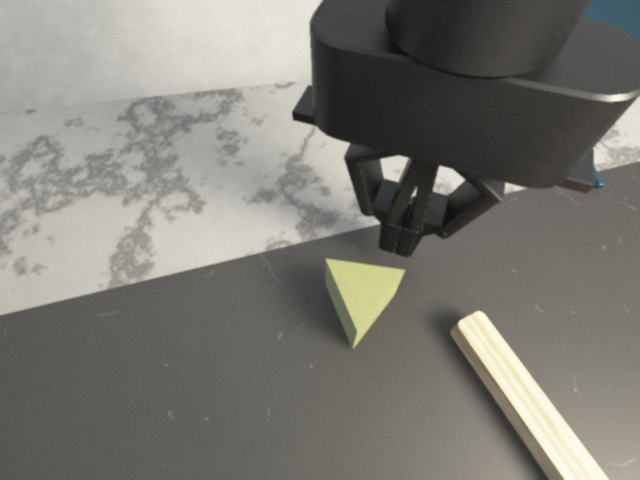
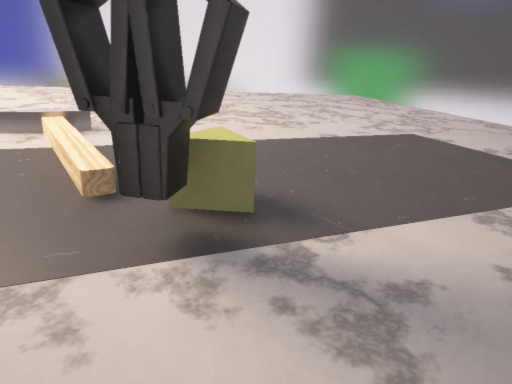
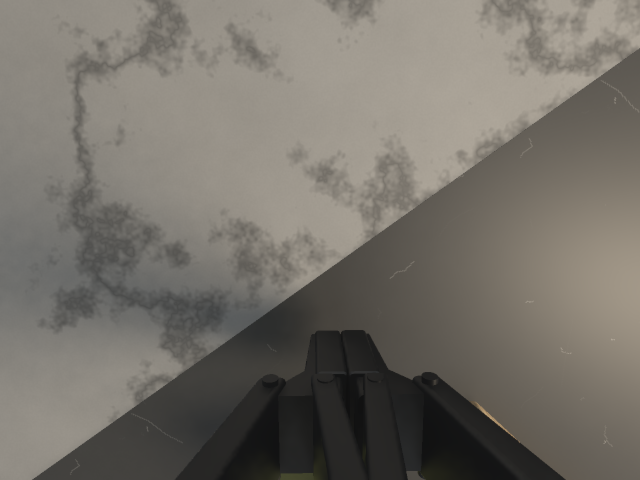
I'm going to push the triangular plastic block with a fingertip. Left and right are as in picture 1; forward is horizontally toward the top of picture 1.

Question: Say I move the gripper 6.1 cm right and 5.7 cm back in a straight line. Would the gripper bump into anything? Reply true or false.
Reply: false
